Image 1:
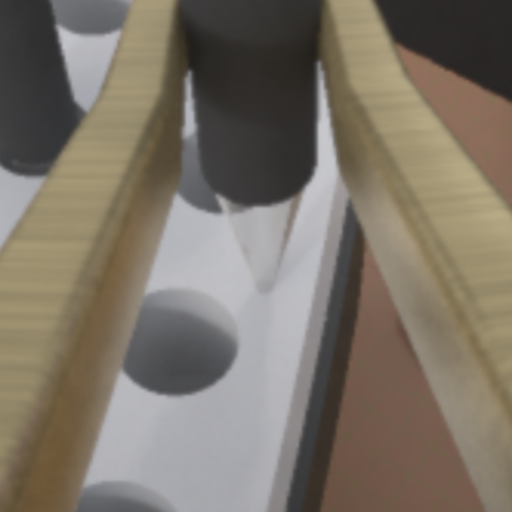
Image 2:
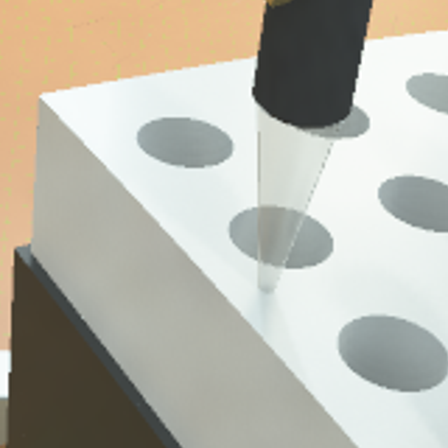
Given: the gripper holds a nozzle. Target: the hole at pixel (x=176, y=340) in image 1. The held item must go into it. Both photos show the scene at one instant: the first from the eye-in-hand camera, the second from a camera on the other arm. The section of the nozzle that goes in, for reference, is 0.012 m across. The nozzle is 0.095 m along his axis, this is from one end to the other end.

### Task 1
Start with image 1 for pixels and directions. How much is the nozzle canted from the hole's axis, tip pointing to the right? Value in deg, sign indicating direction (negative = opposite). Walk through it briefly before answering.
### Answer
Tip at [265, 286]
50 mm back along its center line: [253, 59]
If it were straight, that would be at [253, 59]
The difference has a component of 0.0 px to the right
At about 9.8 px/mm, that's 0.0 / 9.8 = 0.0 mm
Its rear end leans asin(0.0 / 50) = 0° that way
Answer: 0
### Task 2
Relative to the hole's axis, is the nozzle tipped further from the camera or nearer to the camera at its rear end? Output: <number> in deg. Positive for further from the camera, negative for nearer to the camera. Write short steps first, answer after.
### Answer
Tip at [265, 286]
50 mm back along its center line: [253, 59]
If it were straight, that would be at [253, 59]
The difference has a component of 0.0 px nearer to the camera
At about 7.42 px/mm, that's 0.0 / 7.42 = 0.0 mm
Its rear end leans asin(0.0 / 50) = 0° that way
Answer: 0
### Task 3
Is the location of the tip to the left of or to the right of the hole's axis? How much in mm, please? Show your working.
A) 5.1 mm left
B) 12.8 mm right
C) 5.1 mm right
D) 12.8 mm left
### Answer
Tip at [265, 286], hole at [176, 340]
Gap along the axis ≈ 0.1 mm
Pushed straight in, it lands at [265, 287]
Its miss has a component of 95.3 px to the right
Scale that way ≈ 7.47 px/mm
Offset = 95.3 / 7.47 = 12.8 mm
Answer: B
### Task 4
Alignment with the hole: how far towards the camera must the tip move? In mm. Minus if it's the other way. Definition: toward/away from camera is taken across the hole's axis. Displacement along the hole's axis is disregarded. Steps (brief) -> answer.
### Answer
Image 1: tip at [265, 286], hole at [176, 340]
Image 2: tip at [266, 288], hole at [281, 236]
Let g be the gap along the axis, d the offset away from image 1's camera, and s the offset to the right in image 1
s ≈ 12.8 mm
In image 1 it looks 5.1 mm out along the axis: 0.43 g + 0.9 d - 0.09 s = 5.1
In image 2 it looks -8.0 mm out along the axis: 0.83 g - 0.29 d - 0.48 s = -8.0
Solving: g = 0.2 mm, d = 6.9 mm
Answer: 6.9
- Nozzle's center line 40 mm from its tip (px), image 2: [311, 46]
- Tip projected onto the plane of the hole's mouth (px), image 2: [265, 289]
